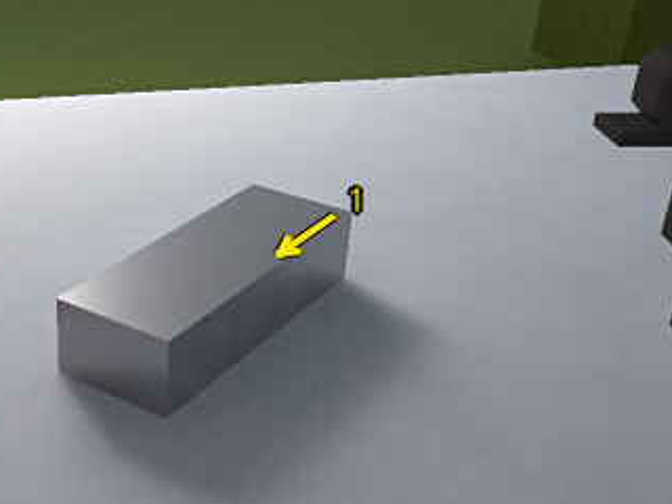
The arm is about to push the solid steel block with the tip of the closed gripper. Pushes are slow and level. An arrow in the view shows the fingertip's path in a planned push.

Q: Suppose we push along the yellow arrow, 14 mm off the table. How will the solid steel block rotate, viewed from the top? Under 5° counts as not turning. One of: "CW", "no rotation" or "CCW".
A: no rotation
